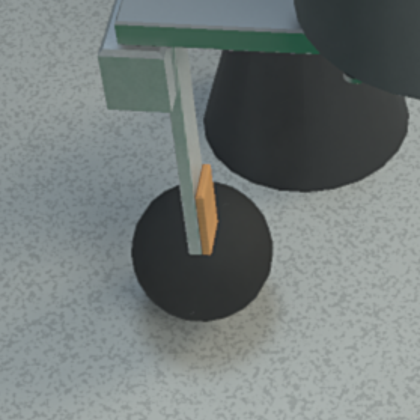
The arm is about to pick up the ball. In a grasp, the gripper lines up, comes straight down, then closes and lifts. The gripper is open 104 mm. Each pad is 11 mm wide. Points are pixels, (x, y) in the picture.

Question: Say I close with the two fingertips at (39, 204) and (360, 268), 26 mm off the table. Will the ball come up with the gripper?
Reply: Yes.
